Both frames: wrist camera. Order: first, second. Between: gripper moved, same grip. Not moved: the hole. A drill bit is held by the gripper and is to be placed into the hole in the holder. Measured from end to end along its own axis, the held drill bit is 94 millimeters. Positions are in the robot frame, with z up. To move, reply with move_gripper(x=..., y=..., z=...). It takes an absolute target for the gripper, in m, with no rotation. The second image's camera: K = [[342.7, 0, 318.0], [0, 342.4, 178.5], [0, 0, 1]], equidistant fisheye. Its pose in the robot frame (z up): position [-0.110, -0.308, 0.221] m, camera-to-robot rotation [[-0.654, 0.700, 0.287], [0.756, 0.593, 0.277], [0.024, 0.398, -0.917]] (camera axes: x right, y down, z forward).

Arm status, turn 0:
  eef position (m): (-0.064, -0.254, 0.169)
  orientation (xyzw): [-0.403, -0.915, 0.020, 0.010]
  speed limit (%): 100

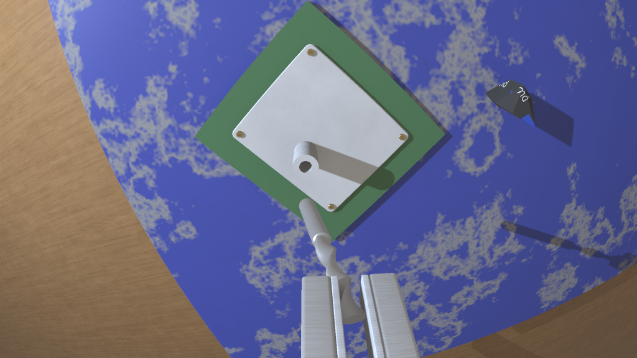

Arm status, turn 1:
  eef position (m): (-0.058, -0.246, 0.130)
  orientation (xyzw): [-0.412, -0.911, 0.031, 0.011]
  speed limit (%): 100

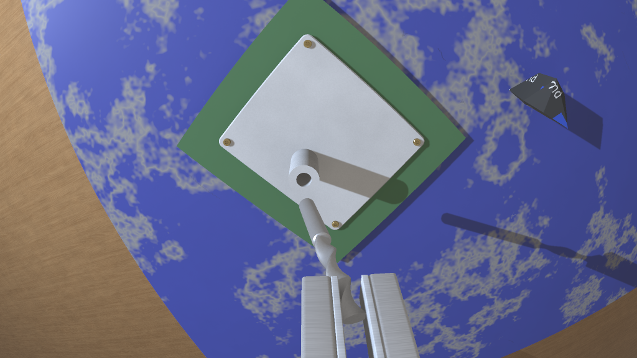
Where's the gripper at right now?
(-0.058, -0.246, 0.130)
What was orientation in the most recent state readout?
[-0.412, -0.911, 0.031, 0.011]
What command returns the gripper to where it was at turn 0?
move_gripper(x=-0.064, y=-0.254, z=0.169)
